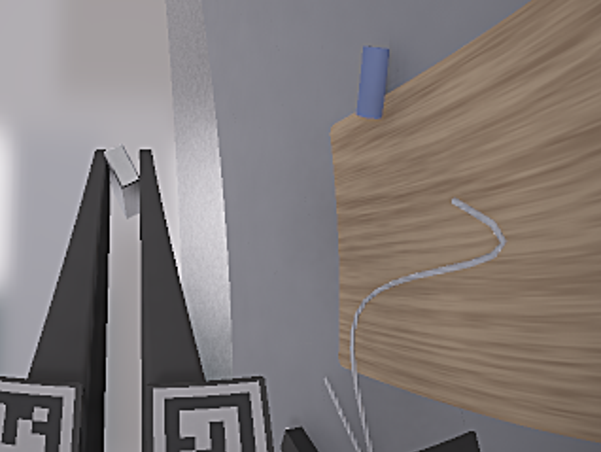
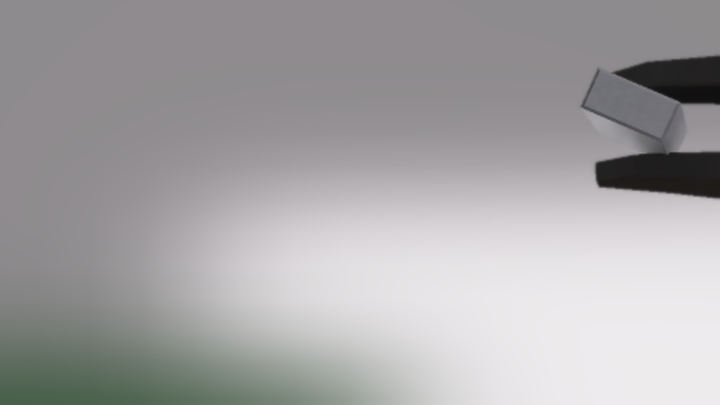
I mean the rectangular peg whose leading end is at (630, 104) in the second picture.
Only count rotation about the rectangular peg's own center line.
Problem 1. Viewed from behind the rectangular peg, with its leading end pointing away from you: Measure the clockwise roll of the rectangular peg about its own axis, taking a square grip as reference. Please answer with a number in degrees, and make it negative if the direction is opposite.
-26
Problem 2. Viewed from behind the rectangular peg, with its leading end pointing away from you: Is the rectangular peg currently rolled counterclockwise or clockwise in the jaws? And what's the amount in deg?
26 degrees counterclockwise
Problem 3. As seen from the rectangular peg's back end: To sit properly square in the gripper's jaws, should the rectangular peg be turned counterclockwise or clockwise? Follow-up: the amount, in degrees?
26 degrees clockwise
